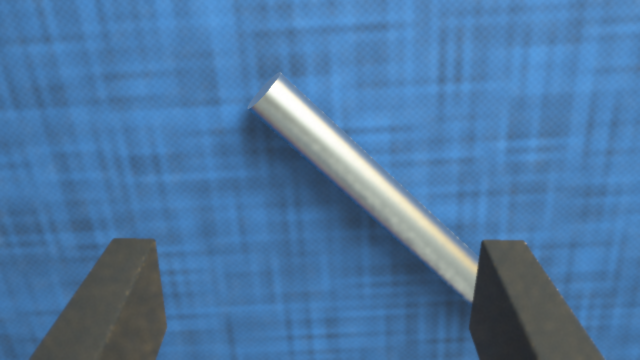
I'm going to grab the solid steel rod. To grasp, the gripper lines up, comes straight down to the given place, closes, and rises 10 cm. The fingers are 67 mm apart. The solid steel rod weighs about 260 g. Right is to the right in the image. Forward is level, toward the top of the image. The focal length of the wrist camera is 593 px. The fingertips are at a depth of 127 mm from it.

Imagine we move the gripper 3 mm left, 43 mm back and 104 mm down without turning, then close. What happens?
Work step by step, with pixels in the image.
Open fingertips: (227, 219) and (393, 220)
Their height above the table: 4 mm
Way in: a finger hits the solid steel rod at (409, 233).
Answer: A finger hits the solid steel rod on the way in.
